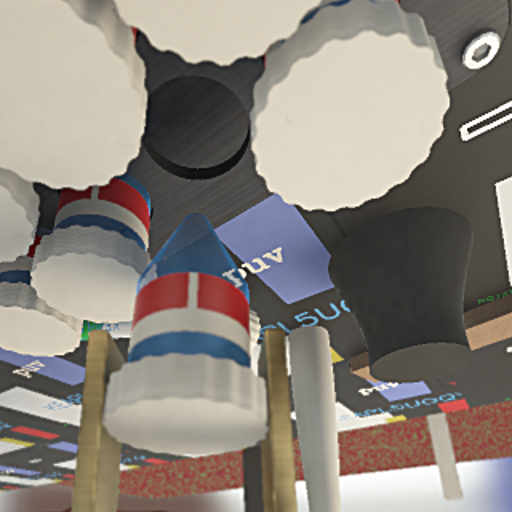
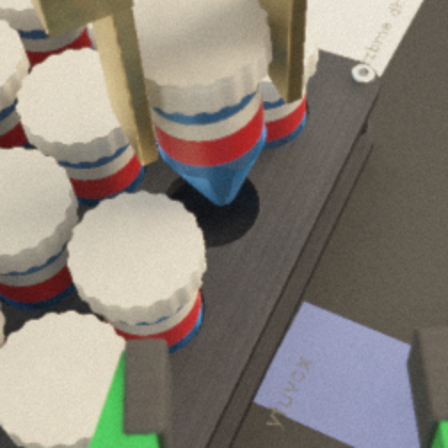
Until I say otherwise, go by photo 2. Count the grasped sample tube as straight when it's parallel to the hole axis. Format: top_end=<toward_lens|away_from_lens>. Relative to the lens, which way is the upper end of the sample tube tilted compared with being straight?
top_end=away_from_lens

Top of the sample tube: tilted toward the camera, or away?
Away

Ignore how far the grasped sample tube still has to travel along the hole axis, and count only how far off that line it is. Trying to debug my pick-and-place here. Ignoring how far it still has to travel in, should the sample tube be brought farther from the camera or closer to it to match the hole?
Farther

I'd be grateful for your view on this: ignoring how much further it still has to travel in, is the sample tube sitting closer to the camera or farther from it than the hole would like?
closer

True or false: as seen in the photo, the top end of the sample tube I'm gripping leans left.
True

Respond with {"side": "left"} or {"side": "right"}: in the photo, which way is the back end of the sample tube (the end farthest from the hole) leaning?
{"side": "left"}

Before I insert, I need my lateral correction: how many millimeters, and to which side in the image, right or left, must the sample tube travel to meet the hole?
3.1 mm, left

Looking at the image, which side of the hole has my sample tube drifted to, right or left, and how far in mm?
Right, 3.1 mm

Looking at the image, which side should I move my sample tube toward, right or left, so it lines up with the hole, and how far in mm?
Left, 3.1 mm
